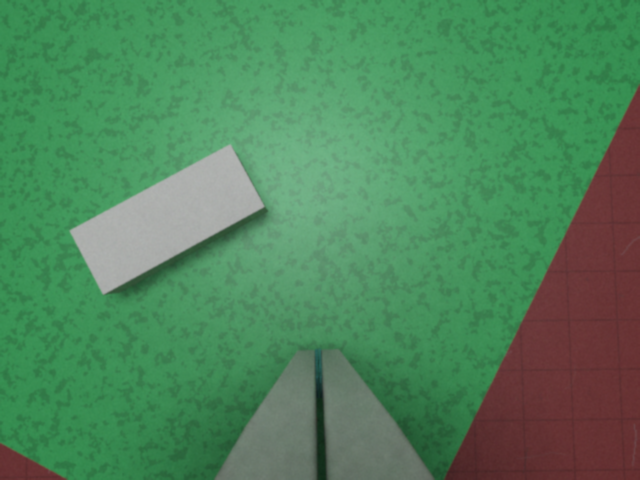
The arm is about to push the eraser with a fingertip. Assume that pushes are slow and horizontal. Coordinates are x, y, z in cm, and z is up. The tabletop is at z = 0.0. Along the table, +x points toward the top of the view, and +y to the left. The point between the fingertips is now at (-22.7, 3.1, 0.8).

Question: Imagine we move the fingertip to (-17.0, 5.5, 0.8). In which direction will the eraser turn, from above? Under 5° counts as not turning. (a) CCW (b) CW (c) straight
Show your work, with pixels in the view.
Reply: The push goes from (318, 358) to (245, 182).
In the view, it goes mostly up.
The center of mass is at (173, 220).
The push's line passes right of the center of mass.
Pushing up, right of the center of mass, turns it counterclockwise.
Answer: a

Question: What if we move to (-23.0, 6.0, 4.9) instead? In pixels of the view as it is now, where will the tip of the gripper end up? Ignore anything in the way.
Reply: (196, 402)

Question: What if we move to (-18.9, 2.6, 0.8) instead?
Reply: (335, 239)

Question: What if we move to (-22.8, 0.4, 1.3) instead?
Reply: (407, 365)
